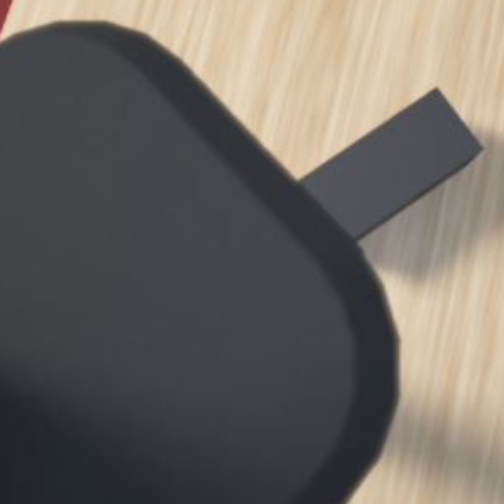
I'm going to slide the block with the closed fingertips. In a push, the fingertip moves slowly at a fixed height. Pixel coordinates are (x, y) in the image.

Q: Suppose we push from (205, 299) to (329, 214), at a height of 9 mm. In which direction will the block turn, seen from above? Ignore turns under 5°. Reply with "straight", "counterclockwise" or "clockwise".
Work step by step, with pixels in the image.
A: In the image, it goes mostly right.
The center of mass is at (385, 174).
The push's line passes through the center of mass.
Pushing right, through the center of mass, slides it with almost no turn.
Answer: straight
